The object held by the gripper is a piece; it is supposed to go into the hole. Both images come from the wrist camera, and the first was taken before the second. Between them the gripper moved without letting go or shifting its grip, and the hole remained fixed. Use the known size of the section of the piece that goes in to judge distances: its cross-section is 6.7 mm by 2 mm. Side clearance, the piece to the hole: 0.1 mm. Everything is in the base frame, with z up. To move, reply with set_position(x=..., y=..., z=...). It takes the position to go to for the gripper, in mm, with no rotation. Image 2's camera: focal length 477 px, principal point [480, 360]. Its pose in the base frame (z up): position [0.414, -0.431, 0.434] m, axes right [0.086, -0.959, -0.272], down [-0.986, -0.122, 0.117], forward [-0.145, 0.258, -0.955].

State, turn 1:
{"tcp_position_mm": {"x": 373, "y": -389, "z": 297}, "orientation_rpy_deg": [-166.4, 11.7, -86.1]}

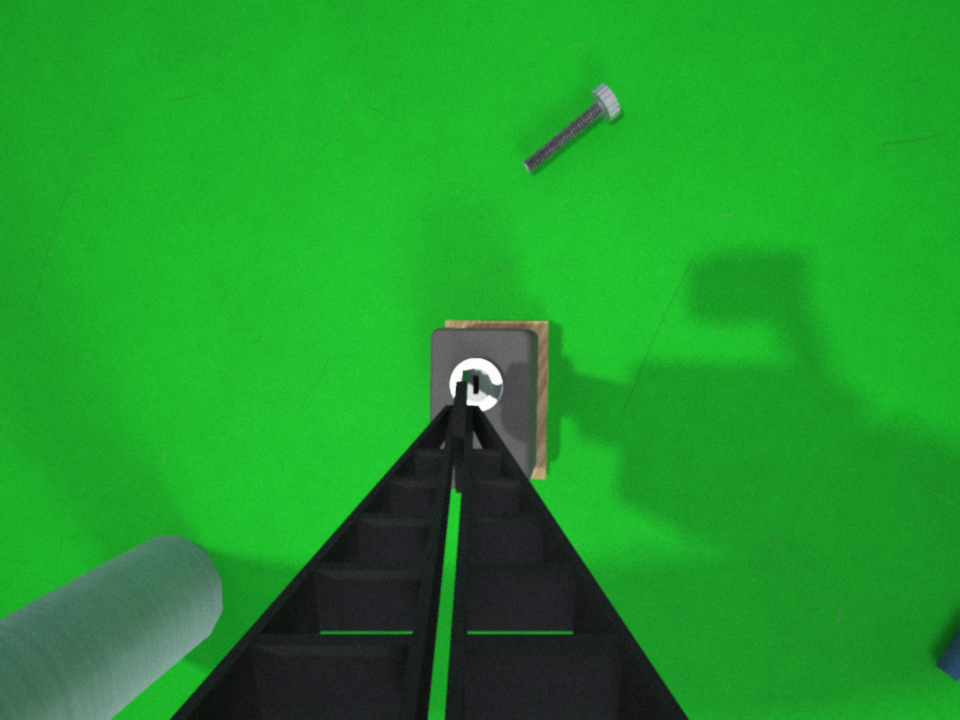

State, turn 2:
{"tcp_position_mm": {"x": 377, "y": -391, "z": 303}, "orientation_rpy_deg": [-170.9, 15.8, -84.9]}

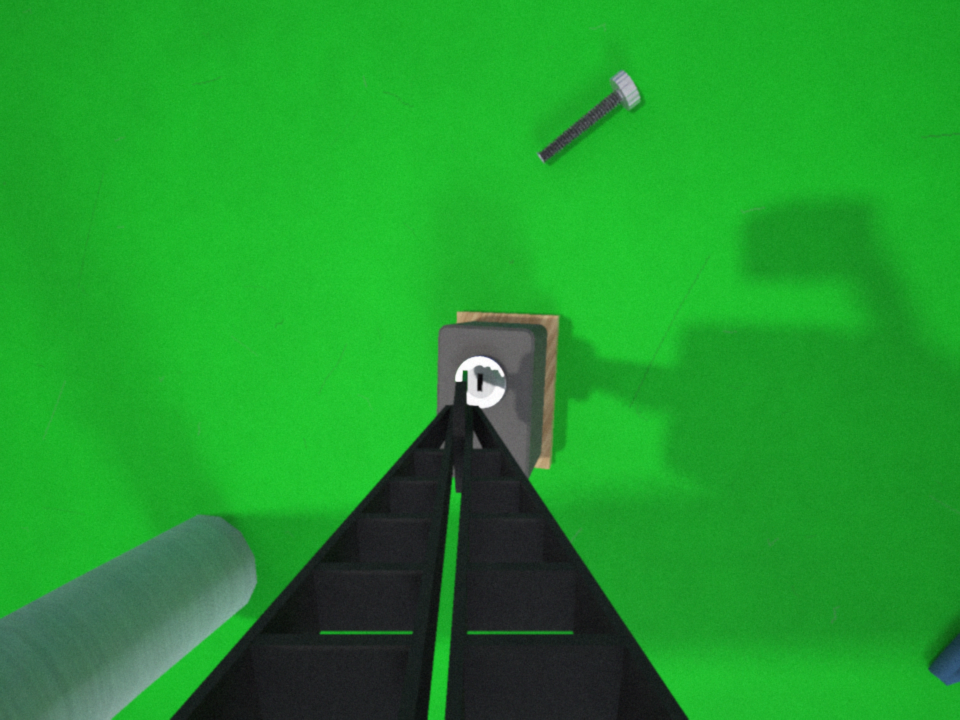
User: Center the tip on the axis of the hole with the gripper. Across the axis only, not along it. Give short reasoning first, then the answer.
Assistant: Now at {"x": 377, "y": -391, "z": 303}
Move by {"x": -5, "y": -4, "z": 0}
x: 377 - 5 = 372
y: -391 - 4 = -395
z: 303 + 0 = 303
Answer: set_position(x=372, y=-395, z=303)
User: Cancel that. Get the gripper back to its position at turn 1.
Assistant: set_position(x=373, y=-389, z=297)
